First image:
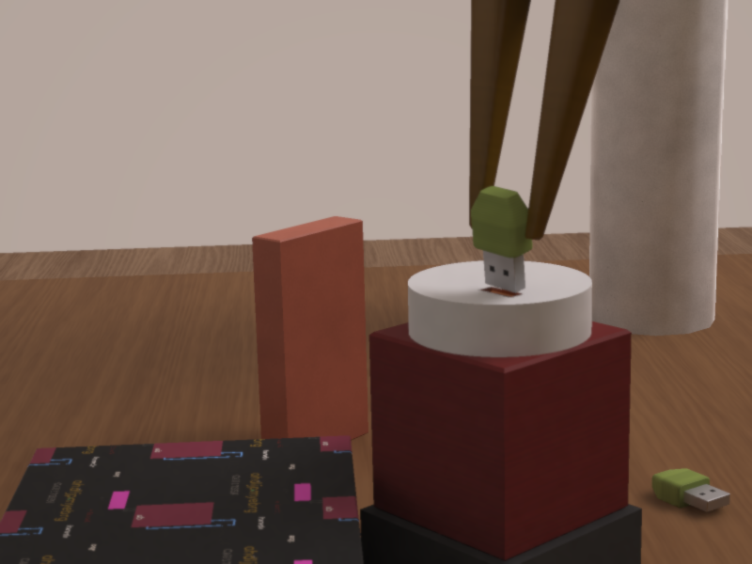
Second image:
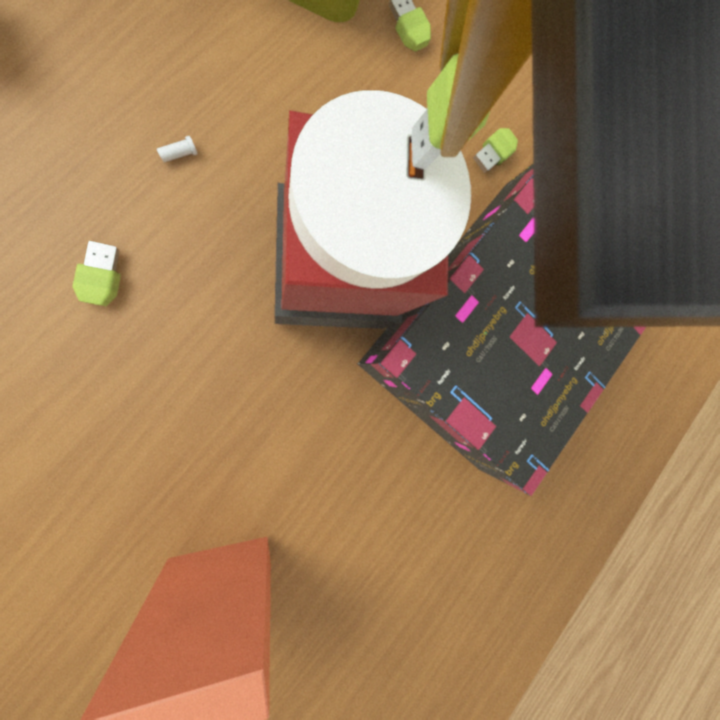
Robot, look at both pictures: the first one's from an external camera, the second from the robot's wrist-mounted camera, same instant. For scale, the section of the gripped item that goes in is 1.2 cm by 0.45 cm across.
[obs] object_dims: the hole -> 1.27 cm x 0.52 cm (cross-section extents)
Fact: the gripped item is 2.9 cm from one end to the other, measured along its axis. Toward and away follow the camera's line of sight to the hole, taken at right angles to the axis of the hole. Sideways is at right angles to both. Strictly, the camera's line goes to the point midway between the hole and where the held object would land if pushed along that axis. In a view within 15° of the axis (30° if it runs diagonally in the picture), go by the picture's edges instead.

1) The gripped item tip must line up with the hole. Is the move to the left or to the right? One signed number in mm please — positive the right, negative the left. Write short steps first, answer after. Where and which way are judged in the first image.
Lower end at (505, 286), hole at (501, 292)
Gap along the axis ≈ 2.0 mm
Pushed straight in, it lands at (505, 292)
Its miss has a component of 4.4 px to the right
Scale that way ≈ 3.45 px/mm
Offset = 4.4 / 3.45 = 1.3 mm
Answer: -1.3
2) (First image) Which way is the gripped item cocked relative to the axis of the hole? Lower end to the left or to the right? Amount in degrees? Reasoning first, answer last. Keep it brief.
Lower end at (505, 286)
20 mm back along its center line: (501, 222)
If it were straight, that would be at (505, 218)
The difference has a component of 4.0 px to the left
At about 3.51 px/mm, that's 4.0 / 3.51 = 1.1 mm
Its upper end leans asin(1.1 / 20) = 3° that way, so its lower end points to the right
Answer: 3° right
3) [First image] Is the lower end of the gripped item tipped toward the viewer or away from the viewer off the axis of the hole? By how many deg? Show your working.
Lower end at (505, 286)
20 mm back along its center line: (501, 222)
If it were straight, that would be at (505, 218)
The difference has a component of 2.5 px toward the viewer
At about 0.7 px/mm, that's 2.5 / 0.7 = 3.6 mm
Its upper end leans asin(3.6 / 20) = 10° that way, so its lower end points away from the viewer
Answer: 10° away
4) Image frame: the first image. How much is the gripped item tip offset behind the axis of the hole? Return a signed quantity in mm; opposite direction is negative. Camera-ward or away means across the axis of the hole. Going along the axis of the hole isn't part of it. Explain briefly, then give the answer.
The first image: lower end at (505, 286), hole at (501, 292)
The second image: lower end at (418, 148), hole at (416, 157)
Let g be the gap along the axis, d the offset away from the first image's camera, and s the offset to the right in the first image
s ≈ 1.3 mm
In the first image it looks 1.7 mm out along the axis: 0.97 g + 0.25 d = 1.7
In the second image it looks 2.1 mm out along the axis: 0.58 g - 0.79 d + 0.2 s = 2.1
Solving: g = 2.0 mm, d = -0.9 mm
Answer: -0.9
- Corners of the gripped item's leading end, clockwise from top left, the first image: (484, 283), (495, 278), (526, 288), (515, 293)
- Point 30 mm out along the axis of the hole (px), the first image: (500, 190)
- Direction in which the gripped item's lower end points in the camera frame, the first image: [0.10, 0.91, 0.41]
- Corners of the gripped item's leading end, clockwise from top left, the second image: (410, 127), (423, 131), (425, 169), (412, 166)
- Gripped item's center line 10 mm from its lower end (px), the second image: (437, 127)
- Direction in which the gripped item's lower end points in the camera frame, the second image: [-0.40, 0.09, 0.91]
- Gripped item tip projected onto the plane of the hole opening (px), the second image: (415, 152)
